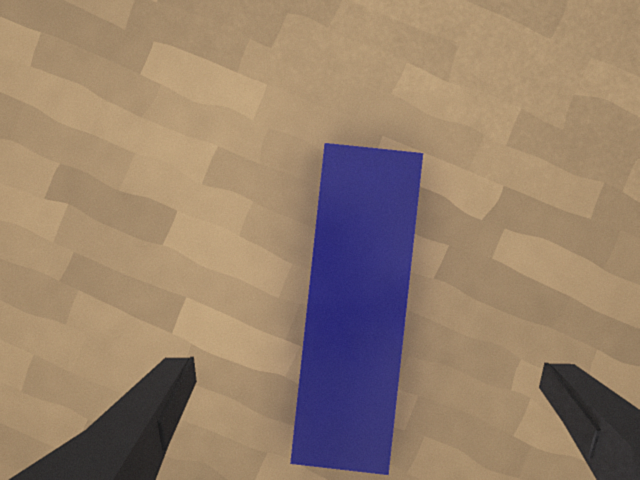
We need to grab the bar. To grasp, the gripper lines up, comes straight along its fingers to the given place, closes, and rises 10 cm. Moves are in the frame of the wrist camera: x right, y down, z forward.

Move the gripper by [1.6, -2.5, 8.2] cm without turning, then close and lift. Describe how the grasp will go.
It's held firmly, and lifts cleanly.

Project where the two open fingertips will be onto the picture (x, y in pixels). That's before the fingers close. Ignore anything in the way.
[287, 253] and [477, 255]

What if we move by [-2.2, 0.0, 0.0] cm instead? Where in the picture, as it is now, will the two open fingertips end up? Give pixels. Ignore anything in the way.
[102, 369] and [446, 374]

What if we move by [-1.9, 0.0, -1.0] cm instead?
[93, 381] and [474, 387]
